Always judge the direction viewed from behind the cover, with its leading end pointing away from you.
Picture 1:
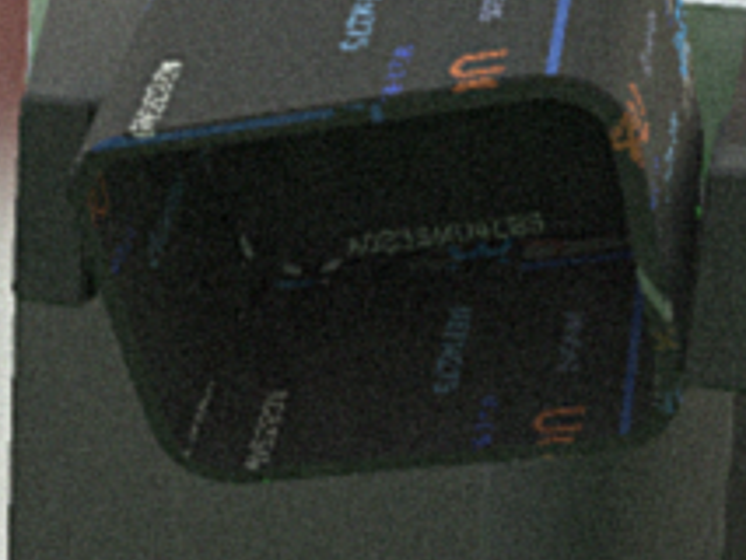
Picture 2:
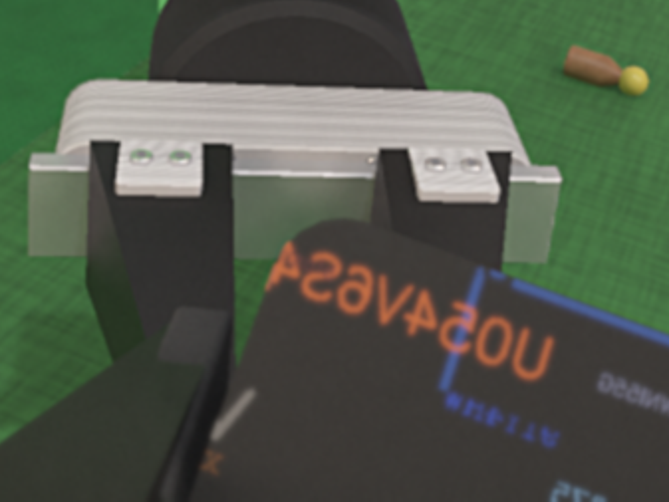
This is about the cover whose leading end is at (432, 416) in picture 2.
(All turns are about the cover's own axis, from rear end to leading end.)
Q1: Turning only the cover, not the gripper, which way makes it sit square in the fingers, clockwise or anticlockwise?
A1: Anticlockwise

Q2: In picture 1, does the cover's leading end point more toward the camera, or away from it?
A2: Toward

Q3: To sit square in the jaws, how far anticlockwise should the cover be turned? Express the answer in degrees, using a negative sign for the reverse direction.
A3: 14
